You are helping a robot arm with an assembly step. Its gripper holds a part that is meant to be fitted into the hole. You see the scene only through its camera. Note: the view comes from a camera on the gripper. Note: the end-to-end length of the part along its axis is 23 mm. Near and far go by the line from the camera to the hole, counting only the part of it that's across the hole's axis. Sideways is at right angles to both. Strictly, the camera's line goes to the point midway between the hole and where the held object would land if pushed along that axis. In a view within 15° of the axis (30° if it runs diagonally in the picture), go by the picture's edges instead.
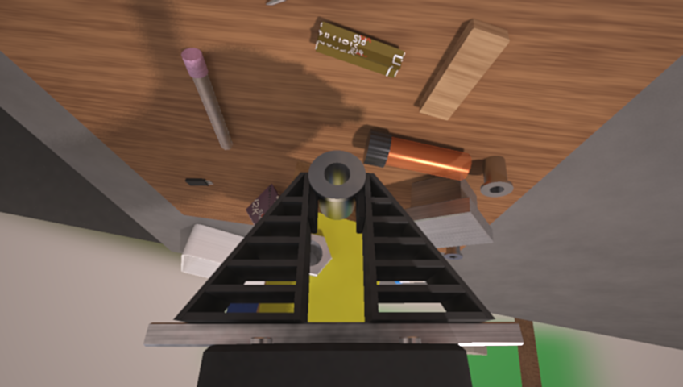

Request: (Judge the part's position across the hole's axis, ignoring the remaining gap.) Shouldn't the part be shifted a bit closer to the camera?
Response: Yes
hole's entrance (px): (309, 252)
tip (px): (337, 203)
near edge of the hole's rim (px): (302, 264)
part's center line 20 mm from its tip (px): (337, 177)
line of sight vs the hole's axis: 17°
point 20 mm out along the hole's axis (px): (315, 242)
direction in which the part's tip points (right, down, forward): [-0.02, 0.46, 0.89]
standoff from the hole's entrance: 63 mm
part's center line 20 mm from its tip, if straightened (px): (350, 180)
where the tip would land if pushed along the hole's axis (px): (311, 247)
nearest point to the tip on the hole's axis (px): (334, 211)
